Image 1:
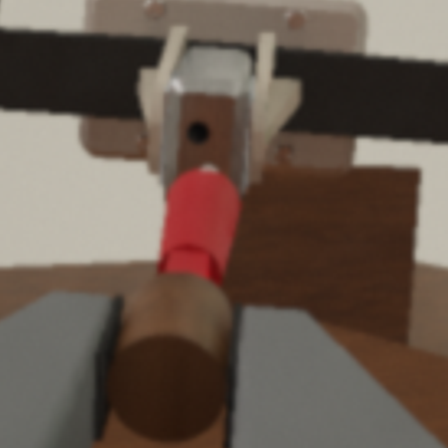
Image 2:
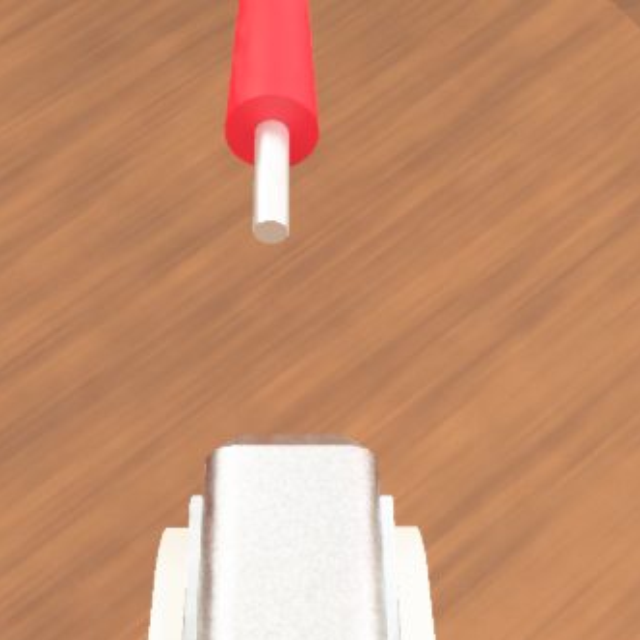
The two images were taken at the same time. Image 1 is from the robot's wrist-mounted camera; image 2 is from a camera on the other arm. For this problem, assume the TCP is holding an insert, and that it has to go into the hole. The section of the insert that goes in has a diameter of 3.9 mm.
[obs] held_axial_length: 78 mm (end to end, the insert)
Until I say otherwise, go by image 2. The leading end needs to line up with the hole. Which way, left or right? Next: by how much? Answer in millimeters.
right, 4 mm

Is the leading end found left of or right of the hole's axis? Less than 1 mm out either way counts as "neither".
left

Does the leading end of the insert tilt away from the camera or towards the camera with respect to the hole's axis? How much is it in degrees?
0 deg
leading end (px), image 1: [208, 177]
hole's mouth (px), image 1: [198, 133]
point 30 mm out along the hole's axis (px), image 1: [186, 176]
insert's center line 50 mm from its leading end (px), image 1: [186, 289]
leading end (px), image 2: [270, 232]
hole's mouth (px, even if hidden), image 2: [305, 475]
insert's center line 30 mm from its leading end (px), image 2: [273, 47]
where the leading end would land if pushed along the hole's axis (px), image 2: [267, 475]
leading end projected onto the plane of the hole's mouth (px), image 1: [217, 134]
